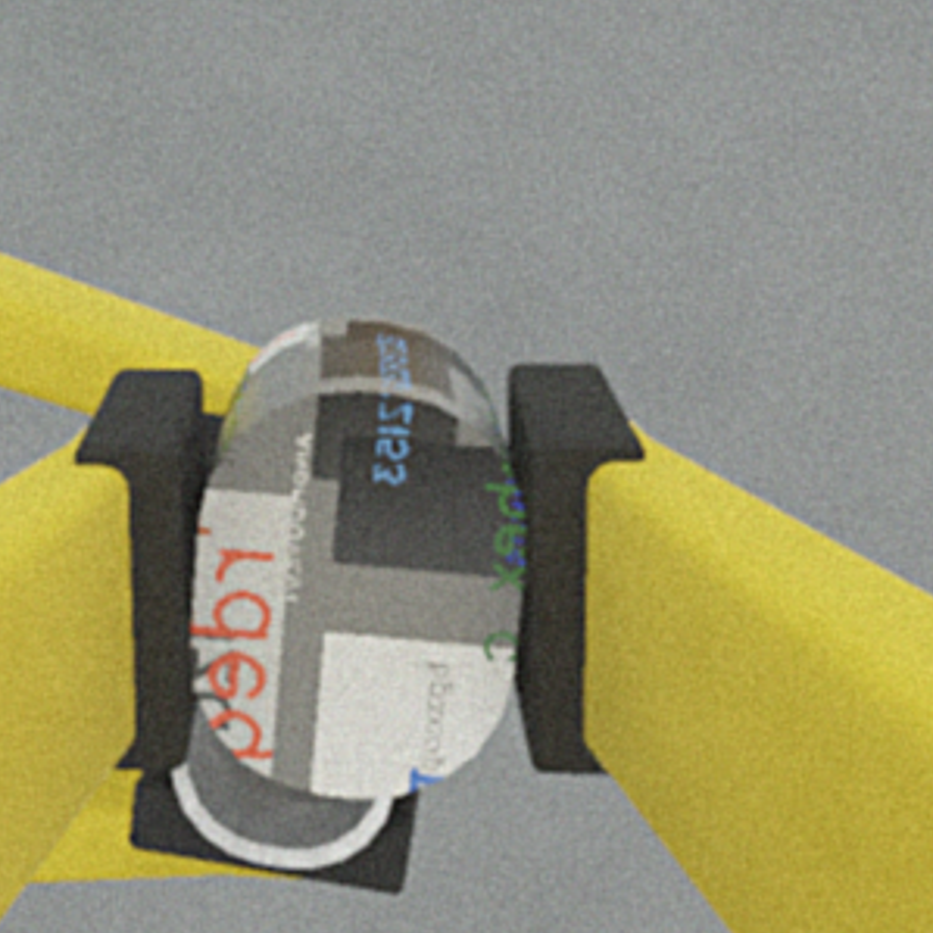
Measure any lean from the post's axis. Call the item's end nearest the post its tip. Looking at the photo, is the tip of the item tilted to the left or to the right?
To the left.

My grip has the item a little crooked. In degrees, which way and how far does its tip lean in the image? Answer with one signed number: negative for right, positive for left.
5.8°

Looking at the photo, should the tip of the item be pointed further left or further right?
It should be pointed further right.

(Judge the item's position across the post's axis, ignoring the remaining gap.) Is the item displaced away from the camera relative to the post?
No

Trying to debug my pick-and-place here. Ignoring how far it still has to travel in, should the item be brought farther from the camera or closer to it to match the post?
Farther

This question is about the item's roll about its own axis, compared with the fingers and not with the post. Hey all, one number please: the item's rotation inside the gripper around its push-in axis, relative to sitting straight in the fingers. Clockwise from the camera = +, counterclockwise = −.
5.3°

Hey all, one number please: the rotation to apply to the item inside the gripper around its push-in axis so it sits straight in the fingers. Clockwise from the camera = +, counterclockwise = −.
-5.3°

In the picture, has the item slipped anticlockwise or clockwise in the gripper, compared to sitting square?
clockwise

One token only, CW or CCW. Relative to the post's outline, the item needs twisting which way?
CW

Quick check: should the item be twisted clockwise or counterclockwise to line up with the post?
clockwise

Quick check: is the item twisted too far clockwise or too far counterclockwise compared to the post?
counterclockwise
